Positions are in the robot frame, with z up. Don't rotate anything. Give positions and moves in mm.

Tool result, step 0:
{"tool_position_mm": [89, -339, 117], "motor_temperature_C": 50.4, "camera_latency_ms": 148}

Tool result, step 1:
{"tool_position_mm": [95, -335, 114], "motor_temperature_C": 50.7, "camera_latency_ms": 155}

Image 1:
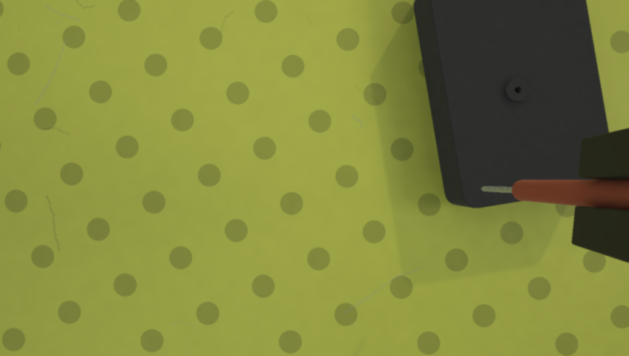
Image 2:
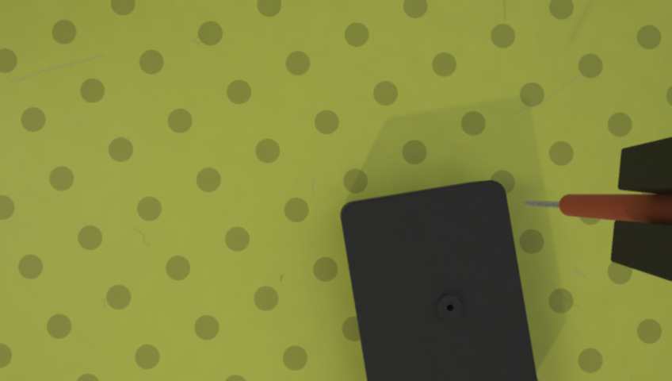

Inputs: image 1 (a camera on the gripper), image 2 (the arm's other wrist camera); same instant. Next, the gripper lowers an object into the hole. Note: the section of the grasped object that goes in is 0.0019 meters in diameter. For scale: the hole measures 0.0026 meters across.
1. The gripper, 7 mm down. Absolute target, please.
[95, -335, 107]
